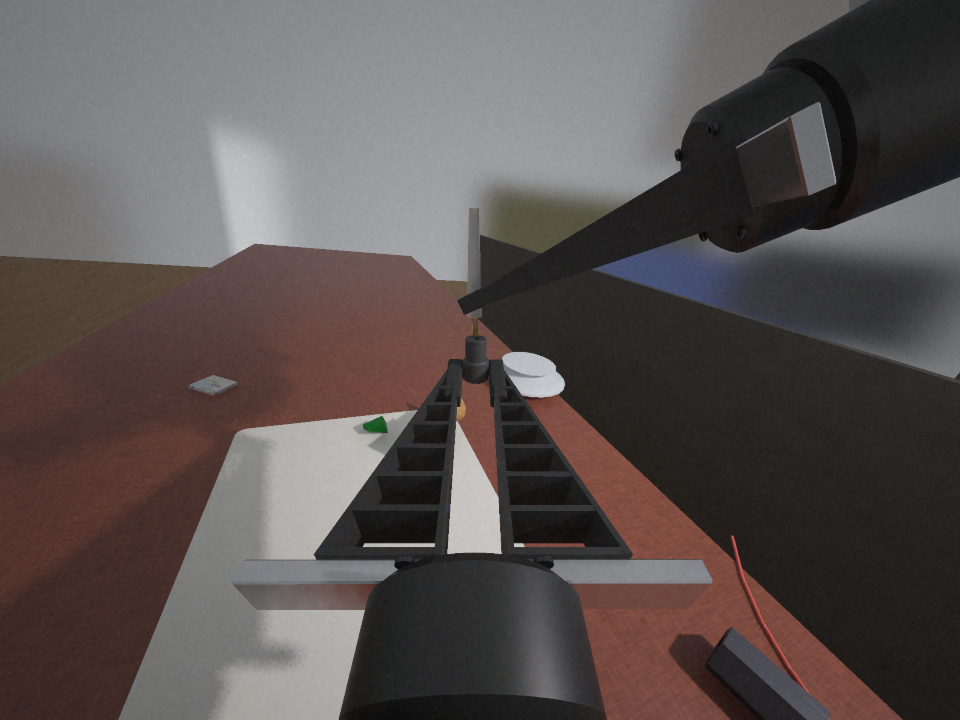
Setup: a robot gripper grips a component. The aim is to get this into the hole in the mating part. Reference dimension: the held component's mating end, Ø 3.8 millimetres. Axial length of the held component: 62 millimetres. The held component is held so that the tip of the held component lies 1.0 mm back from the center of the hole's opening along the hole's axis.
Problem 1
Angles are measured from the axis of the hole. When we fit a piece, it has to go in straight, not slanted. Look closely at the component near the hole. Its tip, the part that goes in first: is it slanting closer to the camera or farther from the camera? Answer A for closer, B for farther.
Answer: B
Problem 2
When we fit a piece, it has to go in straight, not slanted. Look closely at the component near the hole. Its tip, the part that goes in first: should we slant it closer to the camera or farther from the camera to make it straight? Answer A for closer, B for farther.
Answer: A
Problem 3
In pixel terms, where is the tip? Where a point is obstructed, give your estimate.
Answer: [474, 334]
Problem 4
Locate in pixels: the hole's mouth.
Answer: [475, 338]
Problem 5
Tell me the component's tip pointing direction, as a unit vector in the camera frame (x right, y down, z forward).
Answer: [0.00, 0.89, 0.46]
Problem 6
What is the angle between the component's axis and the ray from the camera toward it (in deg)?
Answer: 67
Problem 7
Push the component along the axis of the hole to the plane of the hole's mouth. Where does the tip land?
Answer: [474, 336]
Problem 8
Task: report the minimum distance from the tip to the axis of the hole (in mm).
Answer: 3.4
